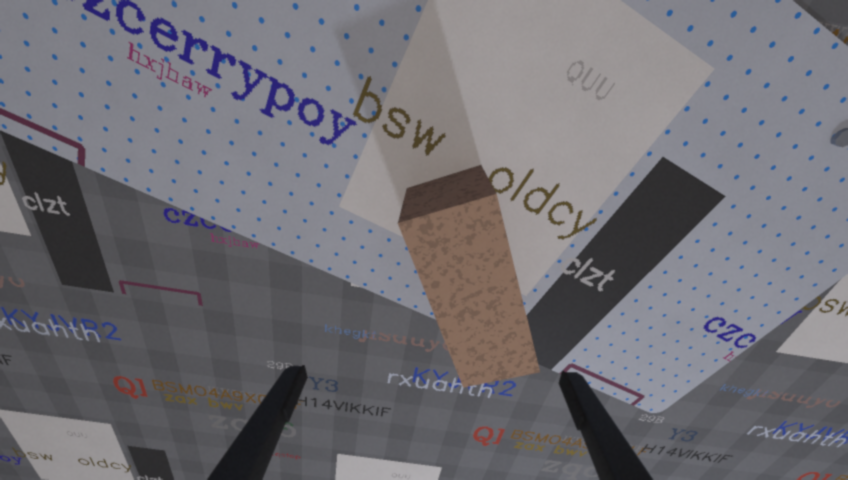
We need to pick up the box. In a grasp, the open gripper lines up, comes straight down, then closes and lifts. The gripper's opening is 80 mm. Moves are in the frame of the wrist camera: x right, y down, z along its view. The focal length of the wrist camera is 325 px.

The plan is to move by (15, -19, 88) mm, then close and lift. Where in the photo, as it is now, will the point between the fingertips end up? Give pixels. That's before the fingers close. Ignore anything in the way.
(453, 279)

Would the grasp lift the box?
Yes.

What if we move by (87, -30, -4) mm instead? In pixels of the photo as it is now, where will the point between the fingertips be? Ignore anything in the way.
(716, 280)

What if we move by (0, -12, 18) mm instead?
(430, 320)
